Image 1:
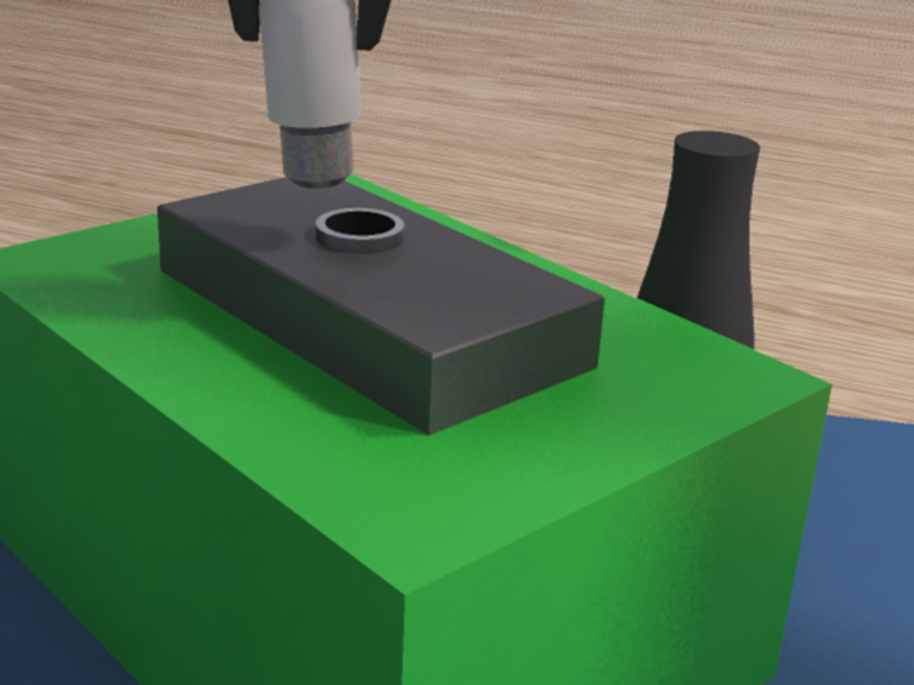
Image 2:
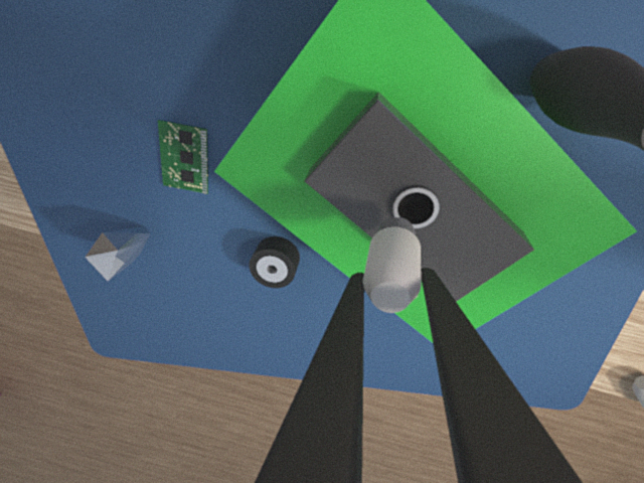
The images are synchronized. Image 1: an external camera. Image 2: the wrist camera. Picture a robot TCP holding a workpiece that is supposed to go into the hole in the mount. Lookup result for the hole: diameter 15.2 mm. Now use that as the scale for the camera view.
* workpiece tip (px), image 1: [319, 180]
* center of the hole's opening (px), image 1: [360, 223]
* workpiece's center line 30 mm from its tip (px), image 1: [309, 35]
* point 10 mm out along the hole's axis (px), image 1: [360, 178]
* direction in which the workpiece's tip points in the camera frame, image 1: [0.02, 0.90, 0.43]
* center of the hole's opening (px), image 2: [415, 208]
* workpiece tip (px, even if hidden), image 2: [396, 230]
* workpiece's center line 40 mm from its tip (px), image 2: [390, 291]
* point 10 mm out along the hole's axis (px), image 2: [417, 219]
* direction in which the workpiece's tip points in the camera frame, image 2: [0.21, -0.51, 0.83]
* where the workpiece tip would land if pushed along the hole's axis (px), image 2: [395, 218]
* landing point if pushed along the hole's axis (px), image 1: [319, 228]
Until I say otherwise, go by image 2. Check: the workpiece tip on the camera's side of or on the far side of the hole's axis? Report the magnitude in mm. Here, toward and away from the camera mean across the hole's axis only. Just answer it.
far side, 4 mm
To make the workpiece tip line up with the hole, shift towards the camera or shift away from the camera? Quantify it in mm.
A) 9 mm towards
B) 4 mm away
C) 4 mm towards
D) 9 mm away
C
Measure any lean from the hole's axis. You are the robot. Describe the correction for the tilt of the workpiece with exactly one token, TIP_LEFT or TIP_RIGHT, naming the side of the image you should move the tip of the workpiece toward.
TIP_LEFT
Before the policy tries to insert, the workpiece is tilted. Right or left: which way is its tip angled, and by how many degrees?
Right, 4 degrees
